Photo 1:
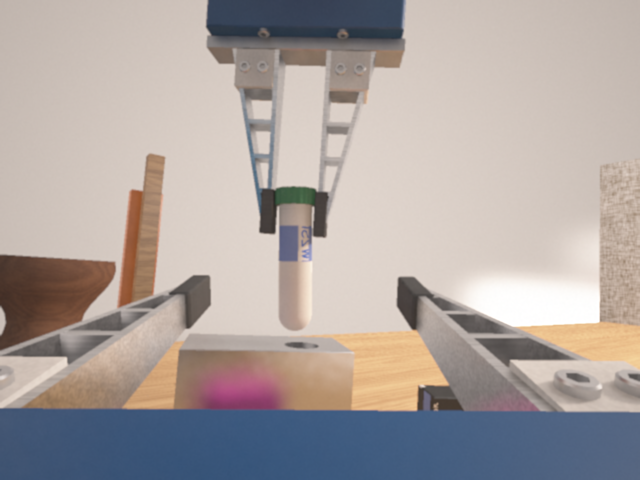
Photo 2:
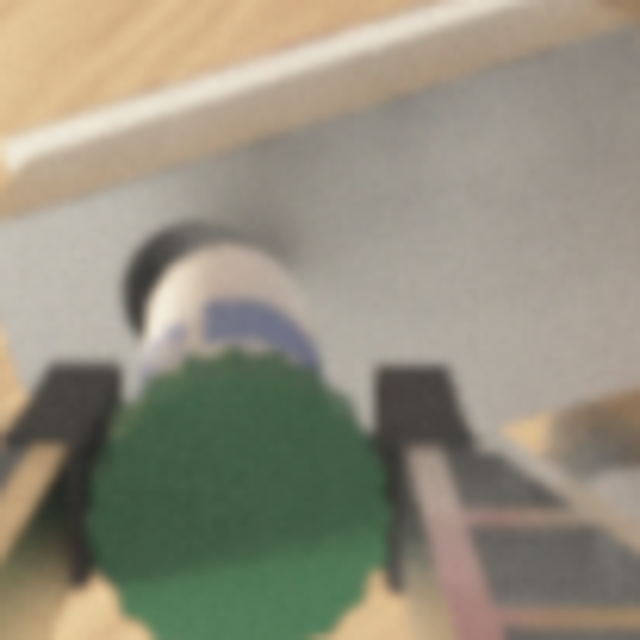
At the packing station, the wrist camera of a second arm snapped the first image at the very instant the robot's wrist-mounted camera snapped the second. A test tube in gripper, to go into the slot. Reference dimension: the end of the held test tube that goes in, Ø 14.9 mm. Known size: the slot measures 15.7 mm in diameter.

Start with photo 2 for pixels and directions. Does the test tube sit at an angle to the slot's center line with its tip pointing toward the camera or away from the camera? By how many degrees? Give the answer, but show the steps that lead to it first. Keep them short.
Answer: Tip at (228, 308)
50 mm back along its center line: (236, 456)
If it were straight, that would be at (201, 509)
The difference has a component of 57.3 px toward the camera
At about 13.58 px/mm, that's 57.3 / 13.58 = 4.2 mm
Its back end leans asin(4.2 / 50) = 5° that way, so its tip points away from the camera
Final answer: Away, 5 deg
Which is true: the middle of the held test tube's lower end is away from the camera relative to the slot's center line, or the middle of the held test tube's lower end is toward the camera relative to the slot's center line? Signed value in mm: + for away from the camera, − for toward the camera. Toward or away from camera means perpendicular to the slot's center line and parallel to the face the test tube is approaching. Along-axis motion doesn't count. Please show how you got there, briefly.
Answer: Photo 2: tip at (228, 308), slot at (197, 294)
Photo 1: tip at (294, 330), slot at (301, 345)
Let g be the gap along the axis, d the offset away from photo 2's camera, and s the offset to the right in photo 2
s ≈ 3.3 mm
In photo 2 it looks 0.7 mm out along the axis: 0.28 g + 0.96 d - 0.03 s = 0.7
In photo 1 it looks 6.3 mm out along the axis: 0.98 g + 0.17 d + 0.05 s = 6.3
Solving: g = 6.4 mm, d = -1.0 mm
Final answer: -1.0
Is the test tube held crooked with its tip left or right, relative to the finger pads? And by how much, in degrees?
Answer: Left, 3 deg
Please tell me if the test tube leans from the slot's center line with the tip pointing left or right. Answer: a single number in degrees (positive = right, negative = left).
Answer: -2
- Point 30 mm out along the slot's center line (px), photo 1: (305, 278)
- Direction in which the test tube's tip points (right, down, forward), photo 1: [-0.01, 1.00, -0.01]
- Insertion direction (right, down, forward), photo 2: [-0.02, -0.23, 0.97]
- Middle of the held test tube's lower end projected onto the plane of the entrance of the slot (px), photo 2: (230, 291)
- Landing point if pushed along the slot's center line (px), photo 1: (293, 344)
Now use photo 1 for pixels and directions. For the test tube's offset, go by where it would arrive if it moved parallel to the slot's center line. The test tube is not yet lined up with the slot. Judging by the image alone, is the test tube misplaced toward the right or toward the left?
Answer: Toward the left
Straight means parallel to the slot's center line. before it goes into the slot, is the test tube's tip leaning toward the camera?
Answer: no
